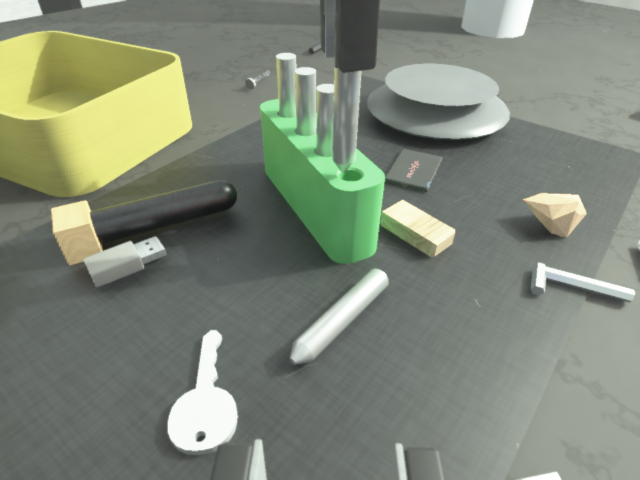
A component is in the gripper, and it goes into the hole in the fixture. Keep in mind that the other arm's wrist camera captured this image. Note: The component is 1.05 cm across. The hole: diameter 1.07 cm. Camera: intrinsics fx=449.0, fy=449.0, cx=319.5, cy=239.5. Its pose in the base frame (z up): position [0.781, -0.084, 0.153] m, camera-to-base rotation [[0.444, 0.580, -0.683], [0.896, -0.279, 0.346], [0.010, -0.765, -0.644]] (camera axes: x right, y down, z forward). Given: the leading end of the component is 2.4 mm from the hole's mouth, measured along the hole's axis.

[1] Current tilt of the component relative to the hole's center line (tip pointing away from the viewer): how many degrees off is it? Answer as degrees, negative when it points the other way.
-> 0
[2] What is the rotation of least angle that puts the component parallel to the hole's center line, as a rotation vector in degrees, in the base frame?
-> [0, 0, 0]
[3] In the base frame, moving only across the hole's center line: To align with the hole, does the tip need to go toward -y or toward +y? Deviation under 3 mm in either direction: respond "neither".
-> +y
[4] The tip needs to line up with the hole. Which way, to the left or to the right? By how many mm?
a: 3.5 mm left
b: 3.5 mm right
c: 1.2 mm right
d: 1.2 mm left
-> b
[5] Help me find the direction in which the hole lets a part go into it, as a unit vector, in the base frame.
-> [0.00, 0.00, -1.00]
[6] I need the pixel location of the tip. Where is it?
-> (343, 170)
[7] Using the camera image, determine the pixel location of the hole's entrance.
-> (350, 174)
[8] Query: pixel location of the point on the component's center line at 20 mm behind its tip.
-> (345, 130)
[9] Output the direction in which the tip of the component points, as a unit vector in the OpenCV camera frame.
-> [-0.01, 0.77, 0.64]
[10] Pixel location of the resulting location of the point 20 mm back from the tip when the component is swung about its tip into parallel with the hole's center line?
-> (345, 130)
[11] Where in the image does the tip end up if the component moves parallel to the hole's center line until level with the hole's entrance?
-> (342, 175)
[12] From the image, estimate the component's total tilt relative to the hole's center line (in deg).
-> 0°
